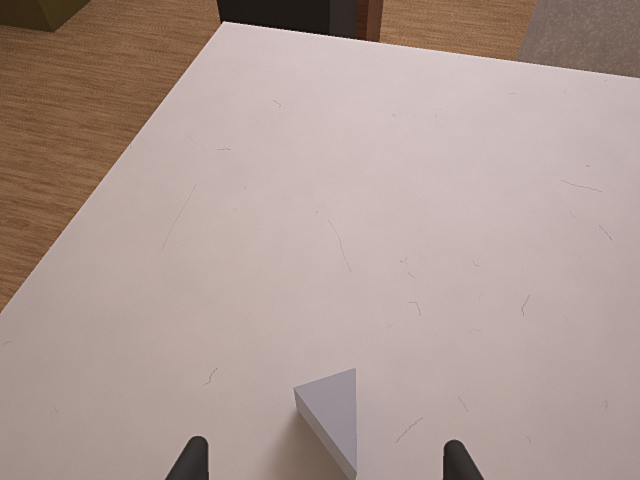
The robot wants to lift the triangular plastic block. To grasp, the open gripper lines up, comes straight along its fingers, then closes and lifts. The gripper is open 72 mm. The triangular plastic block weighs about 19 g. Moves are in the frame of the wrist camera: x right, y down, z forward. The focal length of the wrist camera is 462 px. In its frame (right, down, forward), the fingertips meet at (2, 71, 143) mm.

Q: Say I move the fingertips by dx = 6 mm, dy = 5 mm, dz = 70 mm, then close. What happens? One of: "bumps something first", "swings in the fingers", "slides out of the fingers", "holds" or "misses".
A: slides out of the fingers

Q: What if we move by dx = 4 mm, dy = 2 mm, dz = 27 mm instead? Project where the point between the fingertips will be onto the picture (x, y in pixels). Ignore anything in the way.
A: (335, 438)

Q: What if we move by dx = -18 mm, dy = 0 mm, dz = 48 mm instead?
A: (280, 410)

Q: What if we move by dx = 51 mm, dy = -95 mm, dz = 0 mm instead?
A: (488, 160)

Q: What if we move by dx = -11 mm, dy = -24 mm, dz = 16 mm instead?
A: (293, 374)

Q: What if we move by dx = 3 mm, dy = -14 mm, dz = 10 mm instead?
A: (335, 409)

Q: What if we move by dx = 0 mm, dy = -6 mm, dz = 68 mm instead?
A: (323, 380)
